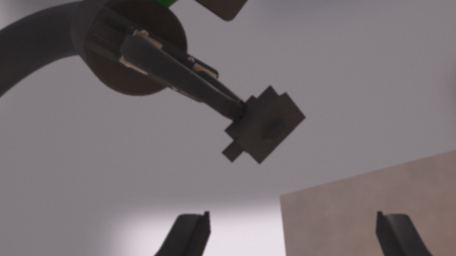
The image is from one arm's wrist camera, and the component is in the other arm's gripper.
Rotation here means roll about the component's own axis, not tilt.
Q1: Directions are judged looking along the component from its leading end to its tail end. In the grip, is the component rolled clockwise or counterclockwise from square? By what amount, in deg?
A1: Clockwise, 18°

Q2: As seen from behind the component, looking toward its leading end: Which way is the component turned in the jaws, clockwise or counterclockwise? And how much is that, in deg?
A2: Counterclockwise, 18°

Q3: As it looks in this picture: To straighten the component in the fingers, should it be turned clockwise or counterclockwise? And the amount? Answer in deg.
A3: Counterclockwise, 18°

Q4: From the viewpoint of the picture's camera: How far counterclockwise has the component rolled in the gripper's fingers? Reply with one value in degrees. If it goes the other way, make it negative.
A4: -18
